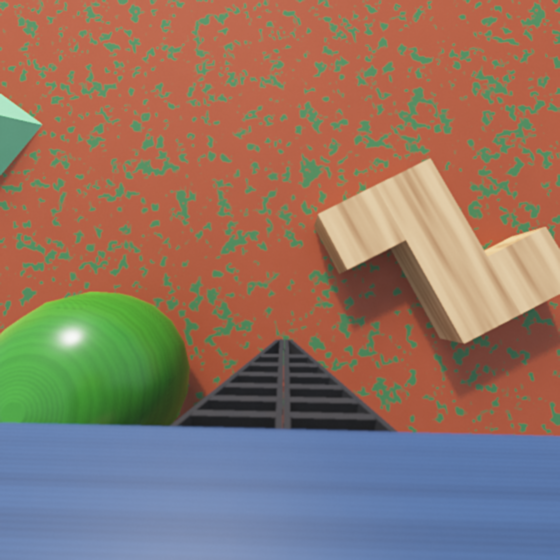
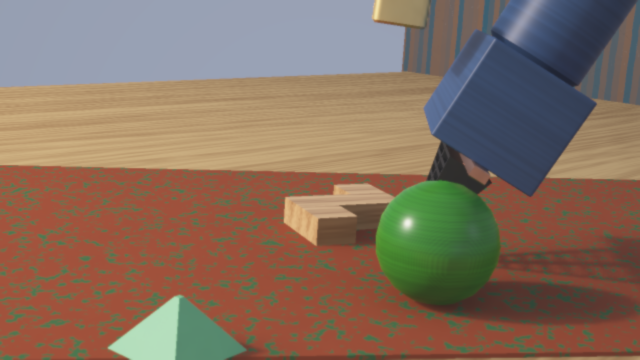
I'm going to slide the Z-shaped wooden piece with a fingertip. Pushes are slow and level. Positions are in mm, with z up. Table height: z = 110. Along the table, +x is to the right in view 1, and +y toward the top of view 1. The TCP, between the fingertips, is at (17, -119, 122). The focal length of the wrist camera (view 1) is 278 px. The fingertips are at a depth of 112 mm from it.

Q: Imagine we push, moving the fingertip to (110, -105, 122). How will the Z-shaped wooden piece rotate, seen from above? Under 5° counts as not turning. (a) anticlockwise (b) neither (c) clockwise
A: a
